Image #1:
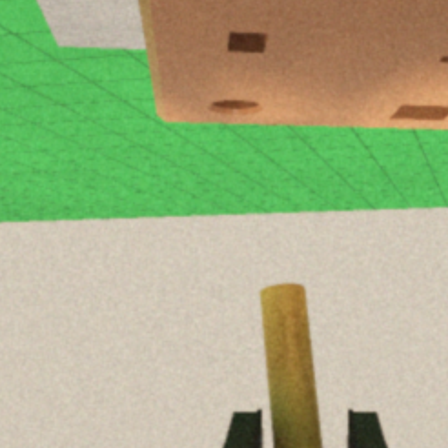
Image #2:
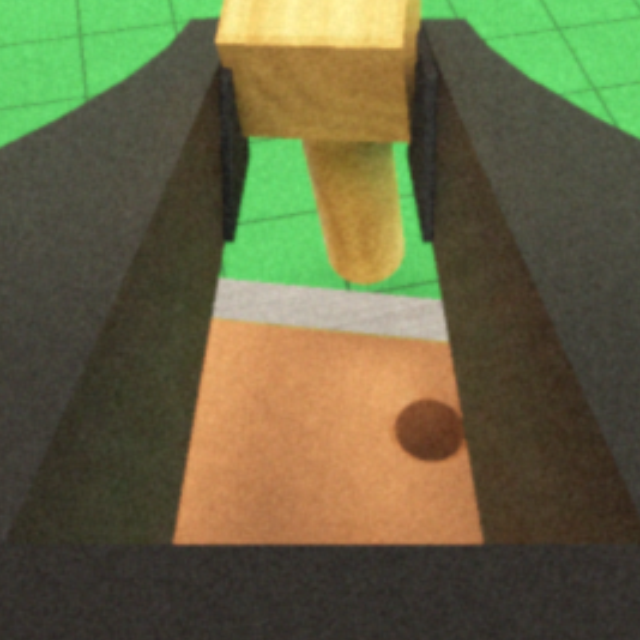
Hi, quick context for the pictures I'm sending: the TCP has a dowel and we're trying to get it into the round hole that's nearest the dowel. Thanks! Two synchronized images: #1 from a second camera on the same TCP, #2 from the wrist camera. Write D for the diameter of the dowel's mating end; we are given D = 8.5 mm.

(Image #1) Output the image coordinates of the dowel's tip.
(282, 290)
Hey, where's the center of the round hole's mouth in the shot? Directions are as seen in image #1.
(235, 107)
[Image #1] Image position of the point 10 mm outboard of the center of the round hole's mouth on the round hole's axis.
(234, 158)
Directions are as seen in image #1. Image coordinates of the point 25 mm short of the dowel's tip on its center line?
(296, 430)
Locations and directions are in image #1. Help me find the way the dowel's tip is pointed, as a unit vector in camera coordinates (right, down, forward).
[-0.11, -0.90, 0.42]
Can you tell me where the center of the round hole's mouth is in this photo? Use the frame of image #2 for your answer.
(430, 425)
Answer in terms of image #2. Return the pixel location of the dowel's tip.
(365, 248)
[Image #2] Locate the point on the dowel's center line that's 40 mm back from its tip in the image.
(327, 26)
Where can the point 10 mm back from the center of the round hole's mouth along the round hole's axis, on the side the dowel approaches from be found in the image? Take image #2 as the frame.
(434, 380)
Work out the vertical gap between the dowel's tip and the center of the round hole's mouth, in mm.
34.8 mm
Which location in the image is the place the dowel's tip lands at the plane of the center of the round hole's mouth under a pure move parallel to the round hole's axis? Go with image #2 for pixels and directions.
(360, 425)
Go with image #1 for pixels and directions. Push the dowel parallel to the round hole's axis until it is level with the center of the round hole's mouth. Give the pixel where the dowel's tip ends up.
(282, 107)
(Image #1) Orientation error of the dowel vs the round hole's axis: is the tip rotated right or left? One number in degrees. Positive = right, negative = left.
-5
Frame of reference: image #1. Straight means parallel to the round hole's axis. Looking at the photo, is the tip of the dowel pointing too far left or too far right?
It's pointing too far left.
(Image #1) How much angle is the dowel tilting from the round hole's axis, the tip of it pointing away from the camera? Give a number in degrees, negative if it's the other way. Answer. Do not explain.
14
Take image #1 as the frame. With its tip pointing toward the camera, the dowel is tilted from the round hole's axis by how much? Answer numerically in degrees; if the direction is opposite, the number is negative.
-14
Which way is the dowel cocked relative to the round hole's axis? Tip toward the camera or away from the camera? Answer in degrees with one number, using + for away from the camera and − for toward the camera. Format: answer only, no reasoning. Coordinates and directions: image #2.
14
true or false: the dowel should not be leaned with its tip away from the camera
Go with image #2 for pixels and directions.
true
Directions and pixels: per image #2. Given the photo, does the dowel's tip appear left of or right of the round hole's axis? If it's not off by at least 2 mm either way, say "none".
left
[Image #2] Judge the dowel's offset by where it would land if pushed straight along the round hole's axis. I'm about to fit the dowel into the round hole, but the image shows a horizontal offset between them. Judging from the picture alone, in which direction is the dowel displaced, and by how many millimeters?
Left, 9.0 mm.
